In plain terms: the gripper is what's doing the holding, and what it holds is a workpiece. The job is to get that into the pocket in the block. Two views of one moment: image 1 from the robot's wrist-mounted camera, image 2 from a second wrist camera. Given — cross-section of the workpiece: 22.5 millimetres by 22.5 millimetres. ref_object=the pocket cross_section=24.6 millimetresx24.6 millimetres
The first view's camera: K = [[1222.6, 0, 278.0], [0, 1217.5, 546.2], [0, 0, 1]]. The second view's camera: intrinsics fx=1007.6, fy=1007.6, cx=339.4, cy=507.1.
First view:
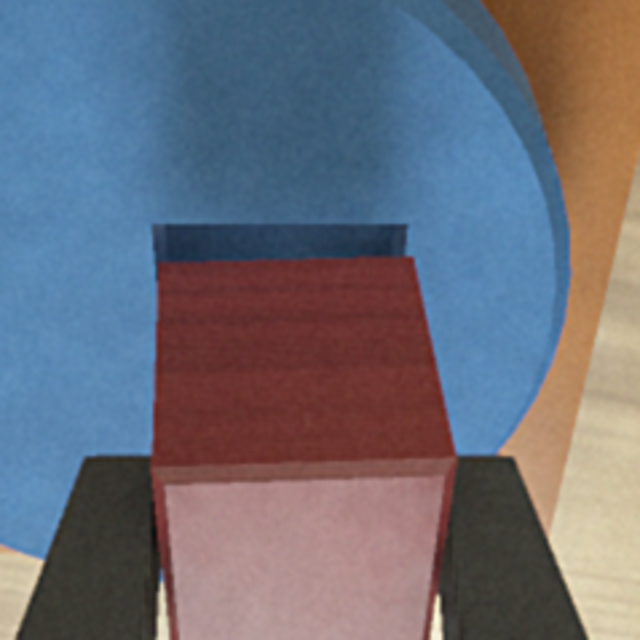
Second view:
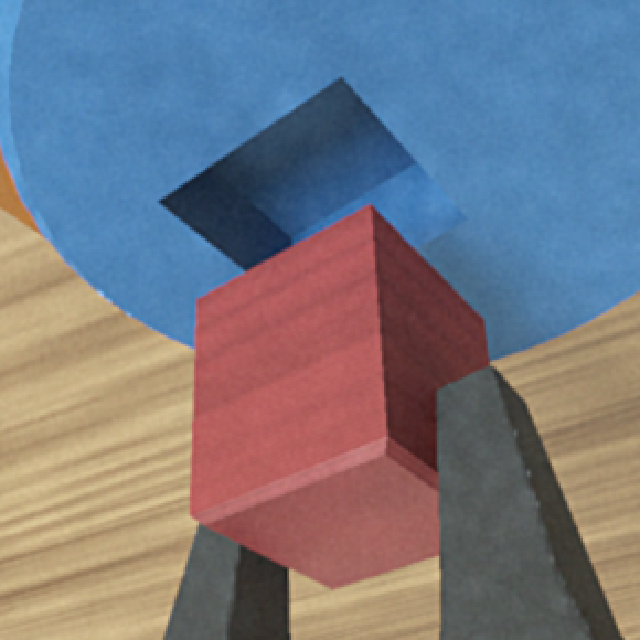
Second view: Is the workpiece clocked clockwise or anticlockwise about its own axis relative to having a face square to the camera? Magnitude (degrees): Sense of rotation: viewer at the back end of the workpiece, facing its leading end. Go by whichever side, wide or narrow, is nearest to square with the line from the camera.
34° anticlockwise

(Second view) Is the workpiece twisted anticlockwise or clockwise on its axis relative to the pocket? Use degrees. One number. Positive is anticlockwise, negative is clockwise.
0

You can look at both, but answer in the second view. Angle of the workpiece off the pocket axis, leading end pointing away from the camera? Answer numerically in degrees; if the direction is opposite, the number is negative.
-1

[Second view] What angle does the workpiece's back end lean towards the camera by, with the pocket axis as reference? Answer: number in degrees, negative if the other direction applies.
-1

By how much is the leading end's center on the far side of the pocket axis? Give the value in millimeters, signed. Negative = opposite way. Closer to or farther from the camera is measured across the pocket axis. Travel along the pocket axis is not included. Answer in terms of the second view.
4.0

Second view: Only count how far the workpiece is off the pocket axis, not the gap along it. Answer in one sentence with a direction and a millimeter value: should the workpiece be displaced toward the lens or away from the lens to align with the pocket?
It should be displaced 4.0 mm toward the lens.
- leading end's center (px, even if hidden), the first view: [285, 354]
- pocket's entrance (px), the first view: [279, 328]
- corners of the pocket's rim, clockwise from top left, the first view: [151, 224], [408, 224], [390, 419], [167, 419]
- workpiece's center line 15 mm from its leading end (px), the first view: [294, 462]
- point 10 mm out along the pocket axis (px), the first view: [279, 390]
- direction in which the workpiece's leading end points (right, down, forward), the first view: [-0.05, -0.73, 0.68]
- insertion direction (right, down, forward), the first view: [0.00, -0.73, 0.69]
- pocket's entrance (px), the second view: [316, 210]
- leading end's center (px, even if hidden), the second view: [343, 302]
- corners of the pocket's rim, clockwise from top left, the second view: [156, 201], [341, 76], [468, 219], [297, 313]
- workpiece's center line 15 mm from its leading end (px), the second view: [349, 418]
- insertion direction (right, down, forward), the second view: [-0.08, -0.87, 0.48]
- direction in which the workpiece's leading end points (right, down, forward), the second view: [-0.04, -0.89, 0.46]
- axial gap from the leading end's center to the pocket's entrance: 10.0 mm
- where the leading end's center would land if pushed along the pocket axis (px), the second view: [336, 234]
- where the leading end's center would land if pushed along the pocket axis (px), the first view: [284, 293]

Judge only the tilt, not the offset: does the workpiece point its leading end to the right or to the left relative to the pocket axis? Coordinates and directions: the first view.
left

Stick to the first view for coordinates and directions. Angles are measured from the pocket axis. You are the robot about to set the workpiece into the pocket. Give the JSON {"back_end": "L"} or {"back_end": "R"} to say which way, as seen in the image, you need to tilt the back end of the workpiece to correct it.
{"back_end": "L"}

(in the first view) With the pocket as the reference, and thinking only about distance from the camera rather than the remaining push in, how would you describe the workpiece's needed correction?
Further from the camera

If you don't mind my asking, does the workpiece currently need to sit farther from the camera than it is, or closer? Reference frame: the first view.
farther
